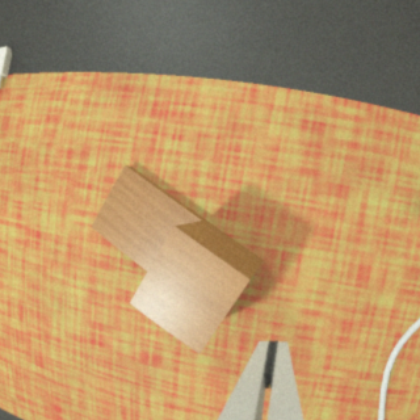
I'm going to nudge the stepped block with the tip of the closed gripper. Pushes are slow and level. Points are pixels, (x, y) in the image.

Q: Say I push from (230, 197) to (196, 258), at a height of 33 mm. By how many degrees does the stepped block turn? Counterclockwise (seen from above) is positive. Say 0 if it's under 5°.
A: 0
